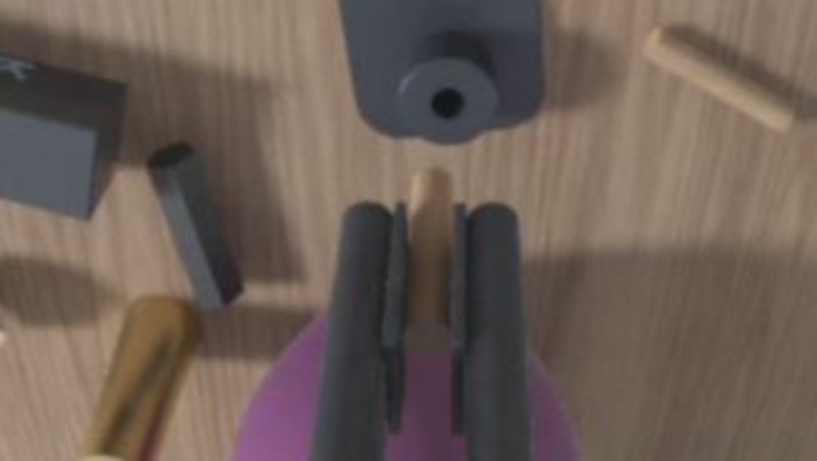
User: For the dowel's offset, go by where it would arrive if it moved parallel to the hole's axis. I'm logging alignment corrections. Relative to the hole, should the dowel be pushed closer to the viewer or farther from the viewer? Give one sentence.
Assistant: It should be pushed farther from the viewer.

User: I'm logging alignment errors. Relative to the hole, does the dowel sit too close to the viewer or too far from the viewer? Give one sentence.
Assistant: It sits too close to the viewer.

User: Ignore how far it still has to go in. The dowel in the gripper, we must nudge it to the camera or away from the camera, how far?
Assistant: Away from the camera, 3 mm.

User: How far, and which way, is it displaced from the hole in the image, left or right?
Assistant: 2 mm left

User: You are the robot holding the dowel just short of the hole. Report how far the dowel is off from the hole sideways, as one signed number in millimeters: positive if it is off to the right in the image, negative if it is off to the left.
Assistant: -2 mm

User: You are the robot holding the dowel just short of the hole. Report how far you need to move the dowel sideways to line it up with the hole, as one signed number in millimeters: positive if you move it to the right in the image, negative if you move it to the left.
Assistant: +2 mm

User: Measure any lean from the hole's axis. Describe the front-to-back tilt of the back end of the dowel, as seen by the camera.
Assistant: Leaning away from the camera

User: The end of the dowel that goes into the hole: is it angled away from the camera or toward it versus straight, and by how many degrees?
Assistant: Toward the camera, 4°

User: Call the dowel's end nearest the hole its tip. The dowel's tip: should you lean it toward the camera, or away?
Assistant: away
